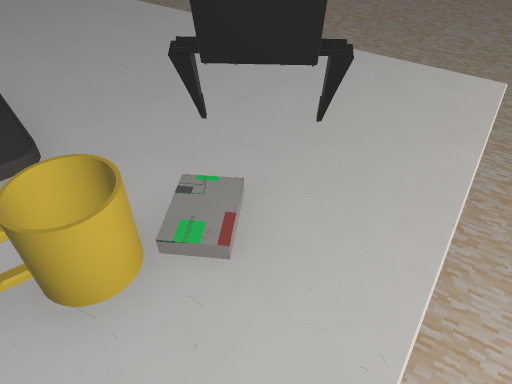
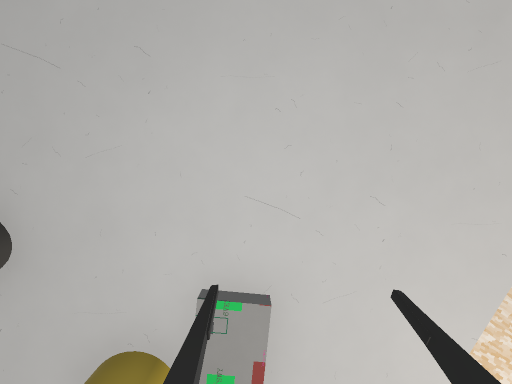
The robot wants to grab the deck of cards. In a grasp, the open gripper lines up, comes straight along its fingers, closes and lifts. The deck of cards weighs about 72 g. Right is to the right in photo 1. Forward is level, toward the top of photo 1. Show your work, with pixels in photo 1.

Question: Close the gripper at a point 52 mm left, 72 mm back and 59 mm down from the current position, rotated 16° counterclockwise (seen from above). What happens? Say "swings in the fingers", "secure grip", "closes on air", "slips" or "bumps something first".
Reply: Open fingertips: (146, 224) and (260, 206)
Their height above the table: 5 mm
Way in: a finger hits the mug at (120, 181).
Answer: bumps something first
